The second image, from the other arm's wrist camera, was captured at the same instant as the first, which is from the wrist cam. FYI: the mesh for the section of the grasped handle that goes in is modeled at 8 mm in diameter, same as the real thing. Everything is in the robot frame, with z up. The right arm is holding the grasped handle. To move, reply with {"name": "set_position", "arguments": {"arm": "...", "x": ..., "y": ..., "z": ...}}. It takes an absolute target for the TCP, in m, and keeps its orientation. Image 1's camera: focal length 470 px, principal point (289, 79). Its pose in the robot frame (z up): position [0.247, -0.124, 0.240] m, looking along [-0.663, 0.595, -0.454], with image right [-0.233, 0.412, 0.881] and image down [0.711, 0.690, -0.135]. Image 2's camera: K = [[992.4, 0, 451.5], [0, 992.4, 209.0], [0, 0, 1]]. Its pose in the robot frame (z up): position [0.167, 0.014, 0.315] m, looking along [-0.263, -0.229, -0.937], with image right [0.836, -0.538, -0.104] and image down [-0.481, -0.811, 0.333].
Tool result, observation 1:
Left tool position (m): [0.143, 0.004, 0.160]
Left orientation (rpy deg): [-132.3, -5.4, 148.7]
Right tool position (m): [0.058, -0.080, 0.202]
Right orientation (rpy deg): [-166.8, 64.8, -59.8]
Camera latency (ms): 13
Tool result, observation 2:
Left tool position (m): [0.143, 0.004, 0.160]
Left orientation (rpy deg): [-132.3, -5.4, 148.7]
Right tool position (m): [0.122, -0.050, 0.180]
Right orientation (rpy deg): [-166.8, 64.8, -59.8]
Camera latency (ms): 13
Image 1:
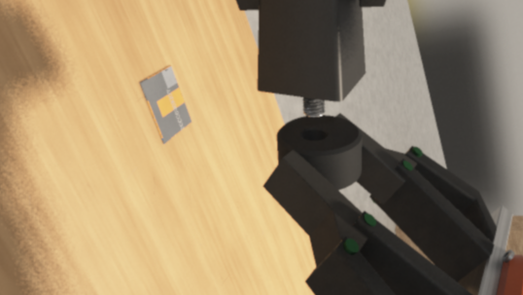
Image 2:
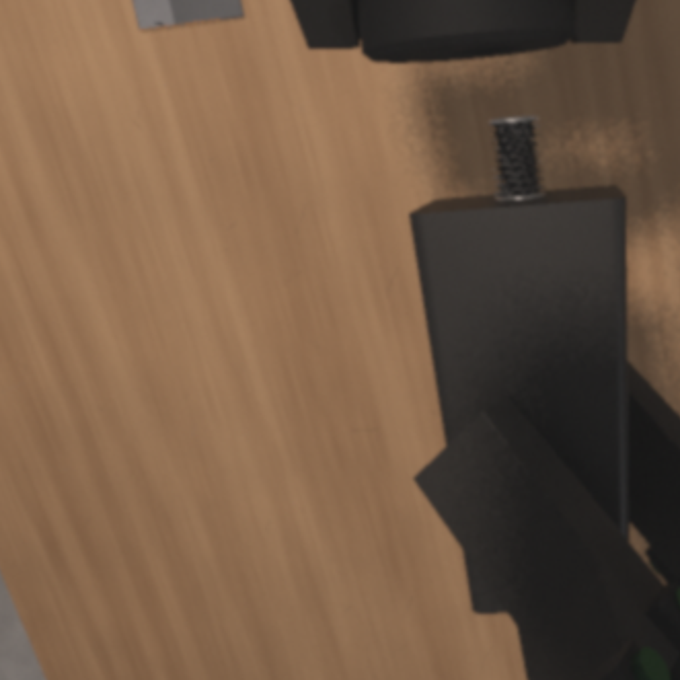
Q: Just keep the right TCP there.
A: {"name": "set_position", "arguments": {"arm": "right", "x": 0.122, "y": -0.050, "z": 0.180}}
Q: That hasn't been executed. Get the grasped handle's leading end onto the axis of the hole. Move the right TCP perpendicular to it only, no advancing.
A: {"name": "set_position", "arguments": {"arm": "right", "x": 0.119, "y": -0.049, "z": 0.179}}
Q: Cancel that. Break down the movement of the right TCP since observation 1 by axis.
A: [0.064, 0.030, -0.022]
